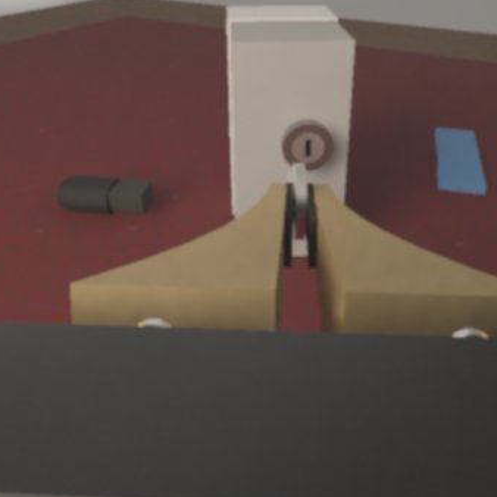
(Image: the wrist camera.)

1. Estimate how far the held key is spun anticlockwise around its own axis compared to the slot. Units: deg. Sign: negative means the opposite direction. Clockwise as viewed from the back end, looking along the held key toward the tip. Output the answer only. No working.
-1
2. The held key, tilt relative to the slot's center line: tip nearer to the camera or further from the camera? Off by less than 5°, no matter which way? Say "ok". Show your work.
If it were straight, the held key would be seen about 28° from end-on
It's seen about 12° from end-on
Its back end leans 28 - 12 = 16° nearer to the camera, so its tip points further from the camera
Answer: further
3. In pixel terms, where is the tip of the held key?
(290, 172)
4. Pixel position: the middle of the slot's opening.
(308, 148)
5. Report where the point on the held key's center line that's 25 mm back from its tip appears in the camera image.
(294, 187)
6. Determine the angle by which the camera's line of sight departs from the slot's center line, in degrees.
26
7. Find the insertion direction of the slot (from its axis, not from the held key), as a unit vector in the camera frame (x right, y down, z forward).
[-0.09, -0.41, 0.91]
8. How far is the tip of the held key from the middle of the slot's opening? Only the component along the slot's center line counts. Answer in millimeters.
18.0 mm
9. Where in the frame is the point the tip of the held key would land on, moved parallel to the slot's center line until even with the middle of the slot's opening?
(285, 153)
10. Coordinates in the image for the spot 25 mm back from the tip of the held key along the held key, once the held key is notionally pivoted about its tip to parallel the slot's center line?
(298, 205)
